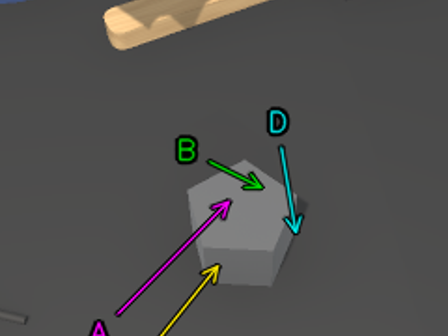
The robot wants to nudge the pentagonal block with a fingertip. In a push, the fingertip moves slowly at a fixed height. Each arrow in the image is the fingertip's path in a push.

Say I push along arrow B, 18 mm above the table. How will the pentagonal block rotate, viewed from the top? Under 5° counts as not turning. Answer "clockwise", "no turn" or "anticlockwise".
clockwise
